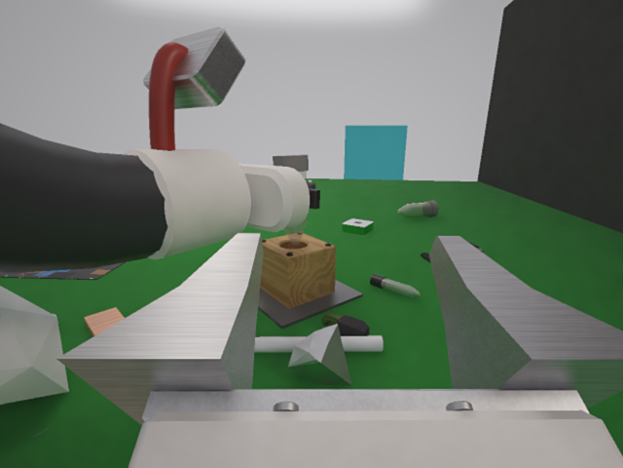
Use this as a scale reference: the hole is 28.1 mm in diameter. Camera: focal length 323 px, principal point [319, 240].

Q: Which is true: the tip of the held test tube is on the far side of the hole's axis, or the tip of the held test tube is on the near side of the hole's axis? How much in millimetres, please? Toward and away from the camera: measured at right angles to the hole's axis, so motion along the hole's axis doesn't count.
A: Unclear from this view: somewhere between 12 mm to the near side and 2 mm to the far side. I'd look again from closer, or from another side.
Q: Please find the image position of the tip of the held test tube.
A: [295, 243]
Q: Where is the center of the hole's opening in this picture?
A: [293, 243]
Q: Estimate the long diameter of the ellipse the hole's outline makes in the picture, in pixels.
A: 28
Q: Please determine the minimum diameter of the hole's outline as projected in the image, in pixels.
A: 9
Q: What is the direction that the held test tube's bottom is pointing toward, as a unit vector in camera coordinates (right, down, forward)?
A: [0.04, 0.96, 0.28]
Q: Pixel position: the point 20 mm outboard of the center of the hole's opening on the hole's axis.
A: [293, 224]
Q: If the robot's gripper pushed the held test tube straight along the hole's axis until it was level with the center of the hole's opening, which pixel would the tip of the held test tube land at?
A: [295, 244]
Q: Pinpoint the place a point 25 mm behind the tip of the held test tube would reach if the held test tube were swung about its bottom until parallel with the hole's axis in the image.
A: [295, 219]
